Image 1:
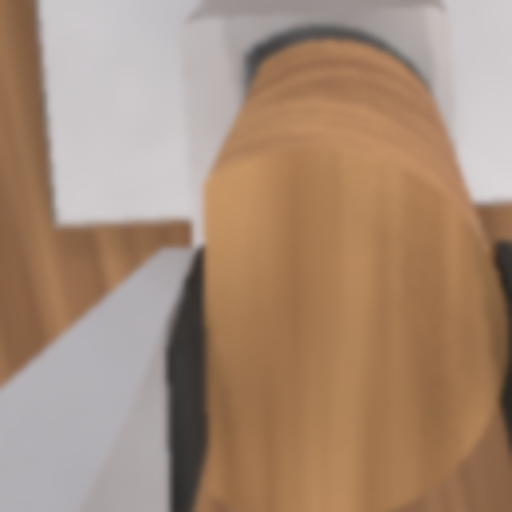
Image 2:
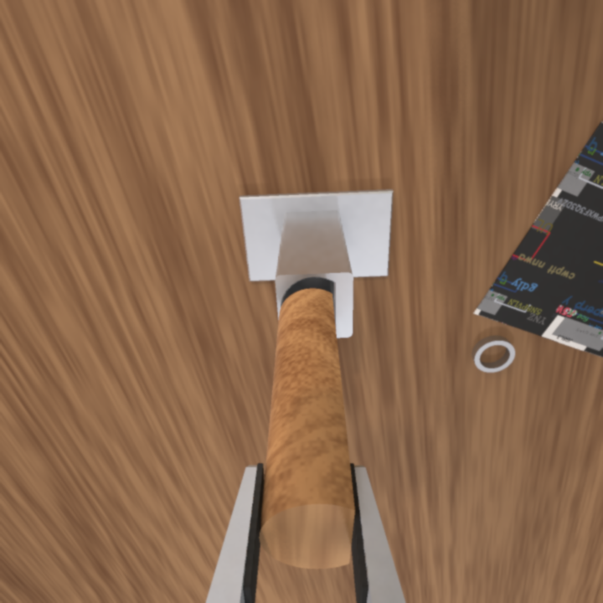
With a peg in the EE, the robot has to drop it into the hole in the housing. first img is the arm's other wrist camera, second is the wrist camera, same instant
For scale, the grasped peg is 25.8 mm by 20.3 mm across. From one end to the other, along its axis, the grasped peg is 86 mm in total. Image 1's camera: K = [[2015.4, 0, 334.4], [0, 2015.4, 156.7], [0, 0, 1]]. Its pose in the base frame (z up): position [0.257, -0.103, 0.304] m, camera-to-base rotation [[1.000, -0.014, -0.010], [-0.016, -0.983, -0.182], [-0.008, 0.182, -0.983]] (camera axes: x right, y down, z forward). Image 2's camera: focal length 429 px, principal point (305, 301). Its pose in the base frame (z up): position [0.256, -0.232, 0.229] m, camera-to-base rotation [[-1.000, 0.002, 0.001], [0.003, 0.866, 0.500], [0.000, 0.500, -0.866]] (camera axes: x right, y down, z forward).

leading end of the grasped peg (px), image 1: (331, 158)
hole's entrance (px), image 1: (321, 146)
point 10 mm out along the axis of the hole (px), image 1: (319, 162)
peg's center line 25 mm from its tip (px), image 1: (328, 194)
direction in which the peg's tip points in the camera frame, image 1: [0.01, -0.14, 0.99]
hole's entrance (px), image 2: (315, 307)
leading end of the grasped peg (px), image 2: (312, 317)
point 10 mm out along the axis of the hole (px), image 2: (315, 321)
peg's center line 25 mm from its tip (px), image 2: (313, 359)
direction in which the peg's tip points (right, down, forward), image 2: [0.00, -0.54, 0.84]
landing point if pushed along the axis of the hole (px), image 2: (312, 307)
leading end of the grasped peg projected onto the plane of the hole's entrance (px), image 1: (332, 146)

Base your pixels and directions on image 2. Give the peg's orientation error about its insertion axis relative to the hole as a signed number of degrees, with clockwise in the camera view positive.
2°

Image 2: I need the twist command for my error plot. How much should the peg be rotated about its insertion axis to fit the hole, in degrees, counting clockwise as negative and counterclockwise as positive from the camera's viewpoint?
2°

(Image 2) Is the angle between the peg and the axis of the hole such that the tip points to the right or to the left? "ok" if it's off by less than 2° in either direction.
ok

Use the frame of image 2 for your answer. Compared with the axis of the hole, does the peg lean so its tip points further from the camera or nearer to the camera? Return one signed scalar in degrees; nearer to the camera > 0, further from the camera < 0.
+2
